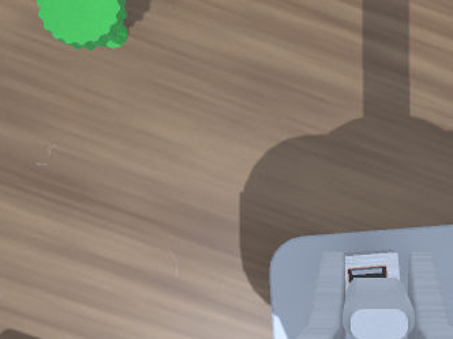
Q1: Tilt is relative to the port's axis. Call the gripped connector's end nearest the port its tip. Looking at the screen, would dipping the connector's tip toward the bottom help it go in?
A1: Yes

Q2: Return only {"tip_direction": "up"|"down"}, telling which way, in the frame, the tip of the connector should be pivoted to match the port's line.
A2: {"tip_direction": "down"}

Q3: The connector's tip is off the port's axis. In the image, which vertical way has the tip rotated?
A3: Up

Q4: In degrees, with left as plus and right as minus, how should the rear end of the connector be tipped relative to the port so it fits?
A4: -4°

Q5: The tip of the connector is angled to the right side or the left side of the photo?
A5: It is angled to the right side.

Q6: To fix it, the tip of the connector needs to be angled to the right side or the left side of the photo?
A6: It needs to be angled to the left side.

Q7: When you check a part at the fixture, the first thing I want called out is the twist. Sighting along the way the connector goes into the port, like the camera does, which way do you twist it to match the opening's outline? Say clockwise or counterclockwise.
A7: counterclockwise

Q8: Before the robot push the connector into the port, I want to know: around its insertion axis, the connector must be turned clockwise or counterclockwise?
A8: Counterclockwise
